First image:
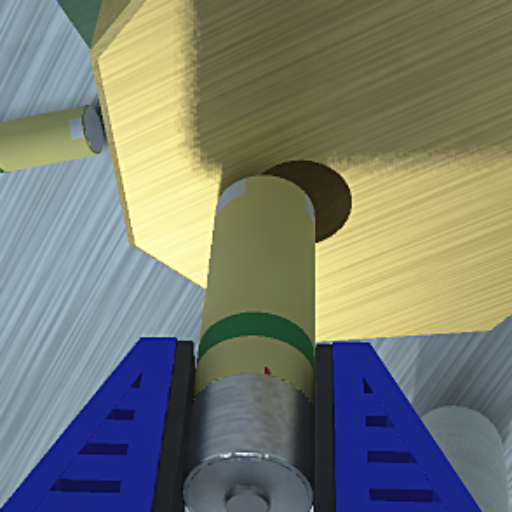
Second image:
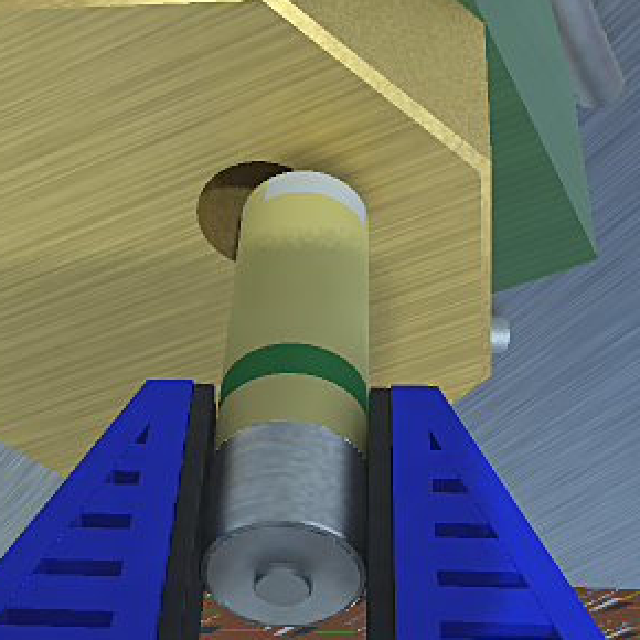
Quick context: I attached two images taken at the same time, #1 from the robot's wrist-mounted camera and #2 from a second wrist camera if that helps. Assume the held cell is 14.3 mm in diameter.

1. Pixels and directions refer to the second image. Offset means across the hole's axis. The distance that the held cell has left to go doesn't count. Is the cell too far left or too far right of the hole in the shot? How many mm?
Right, 4.8 mm
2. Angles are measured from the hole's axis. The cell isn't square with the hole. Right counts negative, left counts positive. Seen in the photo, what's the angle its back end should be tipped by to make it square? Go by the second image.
2°
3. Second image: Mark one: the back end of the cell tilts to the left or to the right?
right
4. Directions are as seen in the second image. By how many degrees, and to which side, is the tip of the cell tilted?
2° to the left
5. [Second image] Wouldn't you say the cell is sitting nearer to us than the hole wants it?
Yes
